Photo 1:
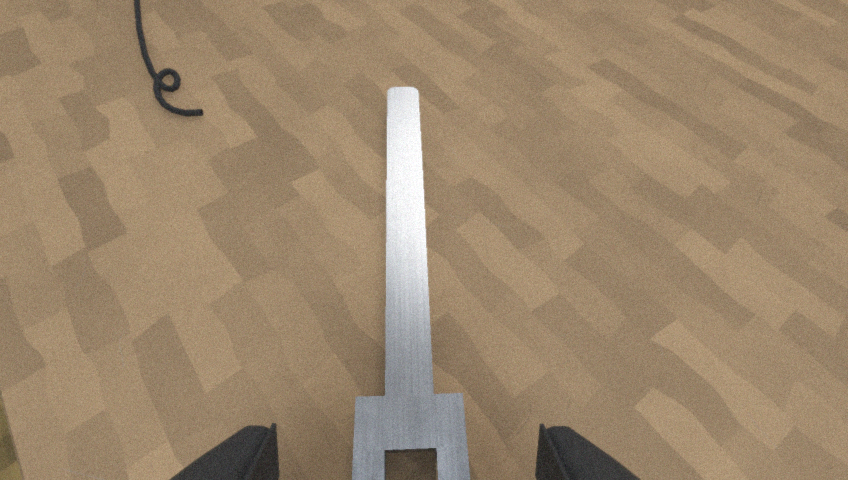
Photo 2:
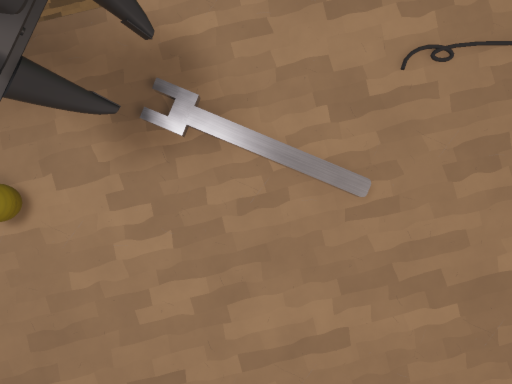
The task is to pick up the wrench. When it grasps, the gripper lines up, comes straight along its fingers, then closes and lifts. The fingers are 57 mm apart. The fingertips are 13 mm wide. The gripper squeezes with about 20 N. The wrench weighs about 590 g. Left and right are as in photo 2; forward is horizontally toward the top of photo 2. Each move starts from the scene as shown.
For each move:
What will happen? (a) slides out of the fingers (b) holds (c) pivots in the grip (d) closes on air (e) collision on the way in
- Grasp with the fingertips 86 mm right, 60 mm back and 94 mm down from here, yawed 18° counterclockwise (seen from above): e
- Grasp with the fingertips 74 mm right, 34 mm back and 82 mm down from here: a
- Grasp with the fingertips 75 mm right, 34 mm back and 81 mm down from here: d
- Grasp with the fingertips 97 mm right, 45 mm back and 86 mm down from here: b
